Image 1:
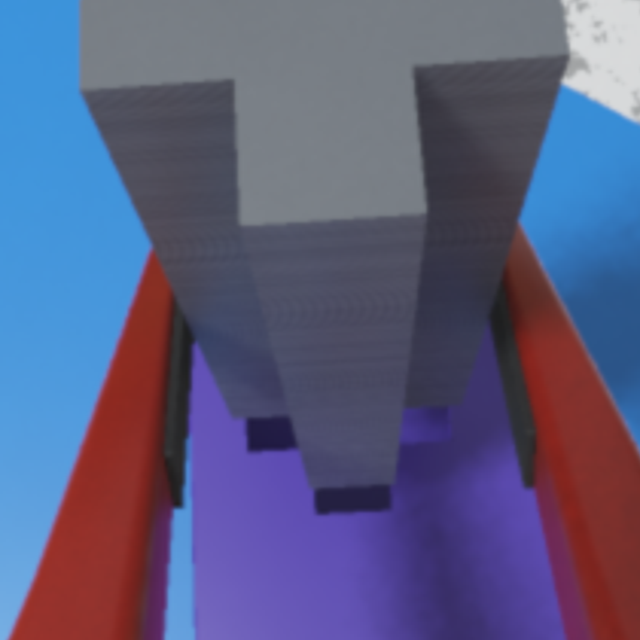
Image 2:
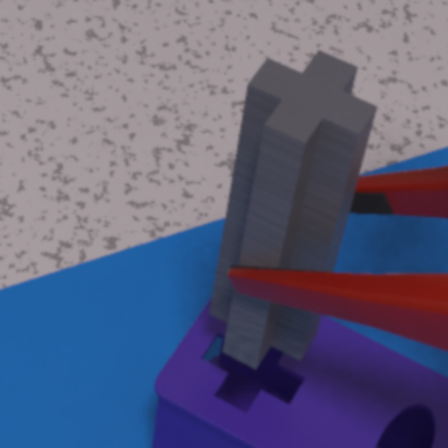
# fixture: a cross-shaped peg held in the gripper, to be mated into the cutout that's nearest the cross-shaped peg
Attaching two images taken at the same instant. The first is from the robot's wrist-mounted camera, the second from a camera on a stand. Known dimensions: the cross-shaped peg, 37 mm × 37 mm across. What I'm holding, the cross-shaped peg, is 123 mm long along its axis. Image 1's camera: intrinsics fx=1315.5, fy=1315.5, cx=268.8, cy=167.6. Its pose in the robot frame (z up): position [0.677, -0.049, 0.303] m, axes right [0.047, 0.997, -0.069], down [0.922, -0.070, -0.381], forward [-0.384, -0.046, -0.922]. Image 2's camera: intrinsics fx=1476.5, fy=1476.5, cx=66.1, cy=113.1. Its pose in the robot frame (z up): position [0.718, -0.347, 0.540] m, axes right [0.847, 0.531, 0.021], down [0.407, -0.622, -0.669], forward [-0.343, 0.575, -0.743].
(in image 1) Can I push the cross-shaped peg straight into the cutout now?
Yes. It's lined up and straight, so push it straight in.
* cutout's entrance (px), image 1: [346, 409]
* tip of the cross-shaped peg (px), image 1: [343, 371]
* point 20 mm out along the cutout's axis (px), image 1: [344, 384]
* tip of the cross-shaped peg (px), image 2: [262, 323]
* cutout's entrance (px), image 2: [253, 368]
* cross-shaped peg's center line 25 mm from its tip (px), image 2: [271, 283]
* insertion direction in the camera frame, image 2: [-0.02, 0.67, 0.74]
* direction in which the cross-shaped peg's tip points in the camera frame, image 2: [-0.02, 0.67, 0.74]
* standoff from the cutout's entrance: 29.7 mm
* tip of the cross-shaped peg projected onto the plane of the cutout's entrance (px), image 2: [253, 368]
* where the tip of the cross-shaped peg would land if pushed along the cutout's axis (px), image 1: [346, 409]

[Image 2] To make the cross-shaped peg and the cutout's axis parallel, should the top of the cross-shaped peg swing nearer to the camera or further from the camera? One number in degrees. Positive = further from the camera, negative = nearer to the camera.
0
